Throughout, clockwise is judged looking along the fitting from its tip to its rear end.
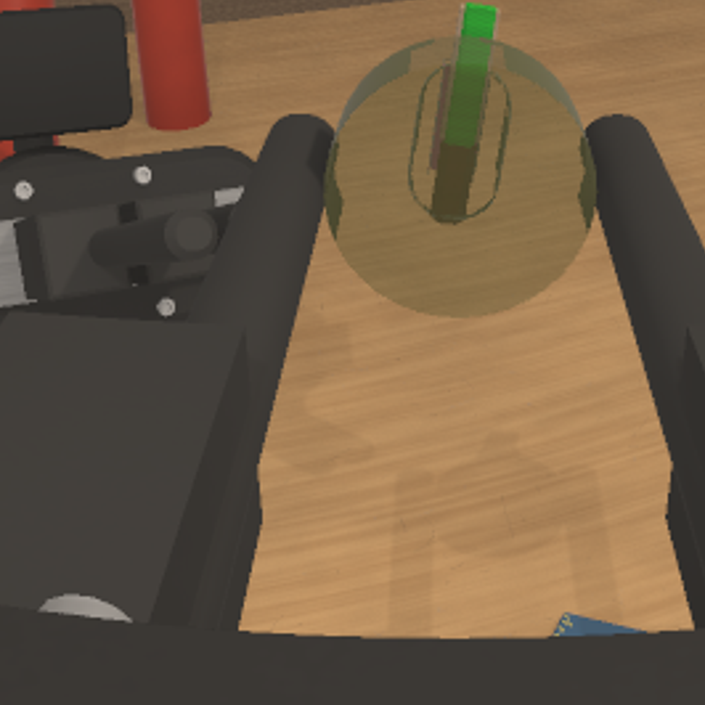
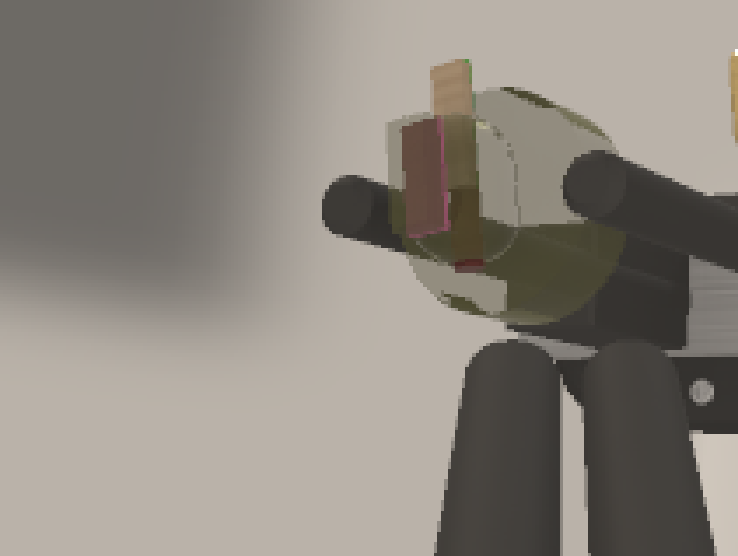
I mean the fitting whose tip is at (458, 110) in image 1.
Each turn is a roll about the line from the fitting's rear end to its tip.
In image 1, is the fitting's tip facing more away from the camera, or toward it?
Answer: away

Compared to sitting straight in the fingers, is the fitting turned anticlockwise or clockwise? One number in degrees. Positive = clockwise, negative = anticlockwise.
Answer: -8
